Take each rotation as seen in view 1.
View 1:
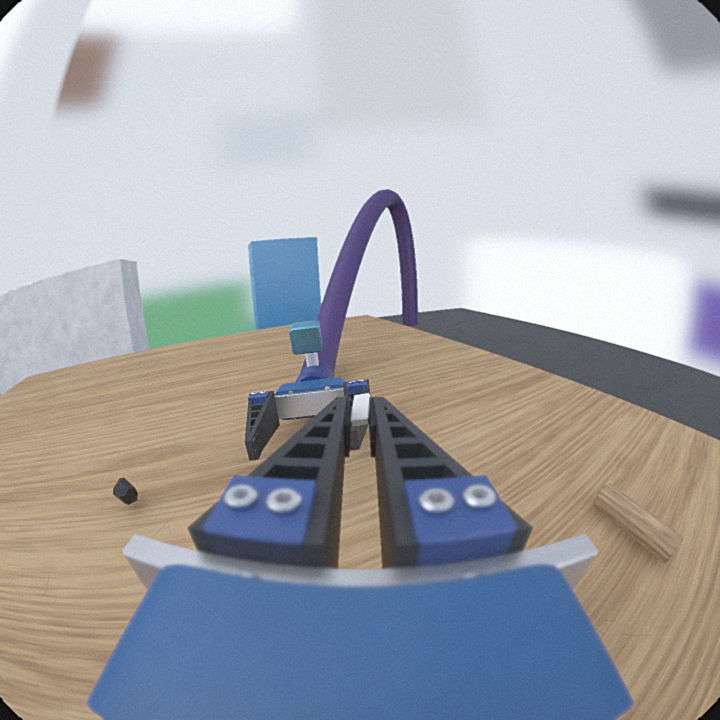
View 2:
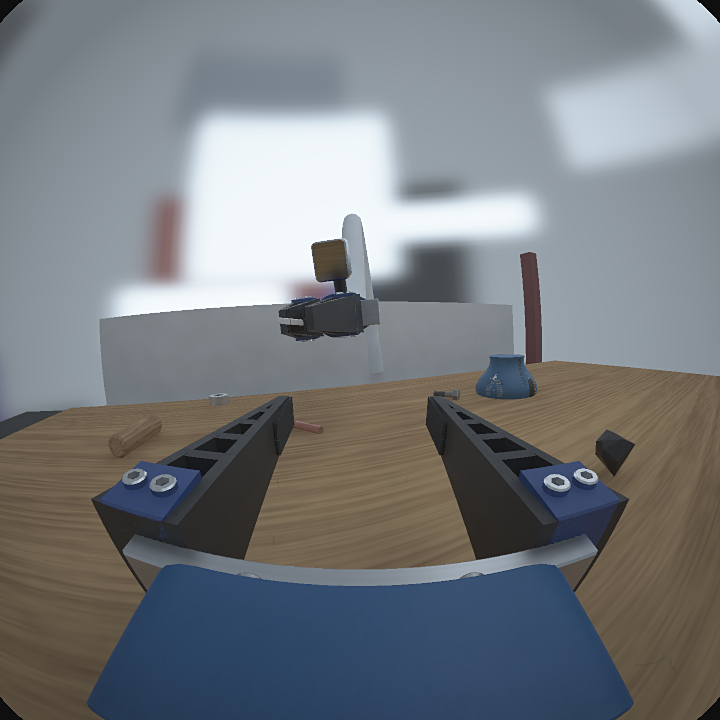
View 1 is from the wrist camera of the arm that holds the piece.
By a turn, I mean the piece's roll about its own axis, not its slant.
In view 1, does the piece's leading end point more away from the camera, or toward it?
away
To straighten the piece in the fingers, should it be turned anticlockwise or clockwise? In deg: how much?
clockwise, 11°
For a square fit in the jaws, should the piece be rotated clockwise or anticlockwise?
clockwise
